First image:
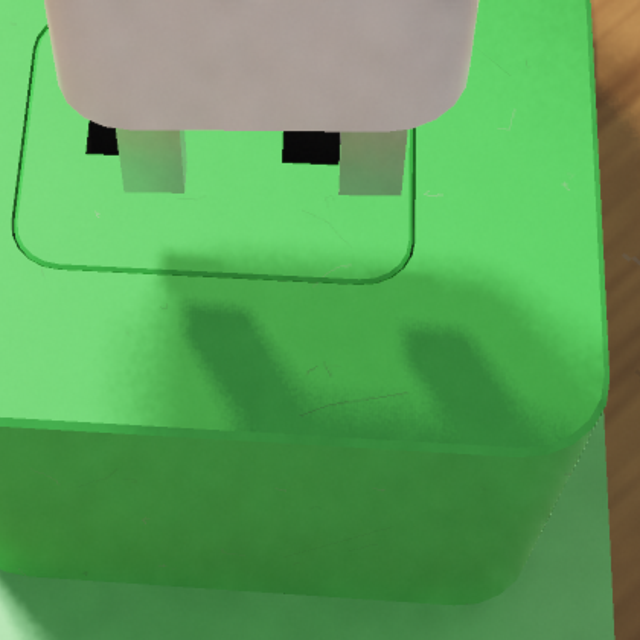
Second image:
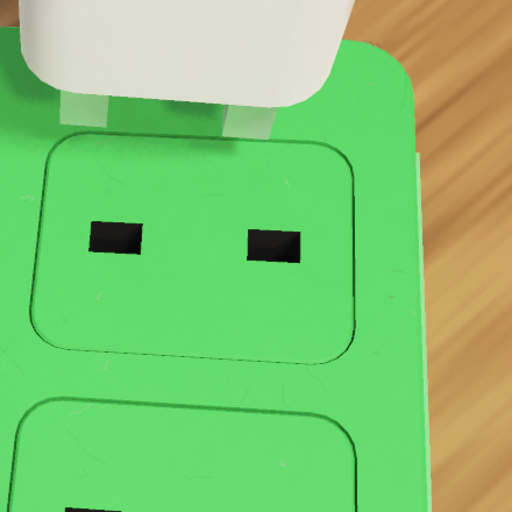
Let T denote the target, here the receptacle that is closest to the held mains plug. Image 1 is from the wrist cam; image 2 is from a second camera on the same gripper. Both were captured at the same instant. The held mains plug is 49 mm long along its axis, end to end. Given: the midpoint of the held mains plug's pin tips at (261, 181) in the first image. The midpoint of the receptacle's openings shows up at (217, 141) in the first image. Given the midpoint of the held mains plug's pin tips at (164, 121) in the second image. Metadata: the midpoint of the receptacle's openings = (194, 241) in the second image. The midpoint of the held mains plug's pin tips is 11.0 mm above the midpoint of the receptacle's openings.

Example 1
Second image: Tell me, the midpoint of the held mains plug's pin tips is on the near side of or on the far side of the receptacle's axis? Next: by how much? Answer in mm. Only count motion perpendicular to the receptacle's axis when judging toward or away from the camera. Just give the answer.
12.5 mm to the far side
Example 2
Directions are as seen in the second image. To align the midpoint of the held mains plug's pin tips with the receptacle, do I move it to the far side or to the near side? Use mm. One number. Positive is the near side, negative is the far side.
12.5
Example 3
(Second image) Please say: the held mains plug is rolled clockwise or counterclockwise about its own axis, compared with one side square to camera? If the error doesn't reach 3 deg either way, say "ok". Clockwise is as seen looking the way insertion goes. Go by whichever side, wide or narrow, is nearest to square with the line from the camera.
Counterclockwise
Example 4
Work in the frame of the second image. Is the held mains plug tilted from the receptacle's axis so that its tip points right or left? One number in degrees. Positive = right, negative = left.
-3
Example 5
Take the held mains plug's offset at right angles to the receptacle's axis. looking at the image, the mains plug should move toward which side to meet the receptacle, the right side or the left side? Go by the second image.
the right side
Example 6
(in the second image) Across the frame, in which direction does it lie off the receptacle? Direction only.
left
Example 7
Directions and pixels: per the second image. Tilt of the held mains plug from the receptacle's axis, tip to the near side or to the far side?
Far side
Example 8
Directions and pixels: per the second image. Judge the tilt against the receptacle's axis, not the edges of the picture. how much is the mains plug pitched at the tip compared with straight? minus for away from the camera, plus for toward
-3°
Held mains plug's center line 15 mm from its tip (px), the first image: (260, 86)
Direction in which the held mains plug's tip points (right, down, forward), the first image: [0.11, 0.49, 0.86]
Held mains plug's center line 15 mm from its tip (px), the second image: (173, 59)
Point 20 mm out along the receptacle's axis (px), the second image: (200, 164)
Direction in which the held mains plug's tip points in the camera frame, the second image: [0.01, 0.38, 0.92]
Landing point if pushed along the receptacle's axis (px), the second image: (162, 164)
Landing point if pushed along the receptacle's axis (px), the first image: (257, 237)
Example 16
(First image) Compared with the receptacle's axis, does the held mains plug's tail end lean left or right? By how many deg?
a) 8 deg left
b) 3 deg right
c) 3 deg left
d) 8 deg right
c
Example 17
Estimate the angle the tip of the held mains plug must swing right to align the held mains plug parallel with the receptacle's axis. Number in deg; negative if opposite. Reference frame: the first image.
-3
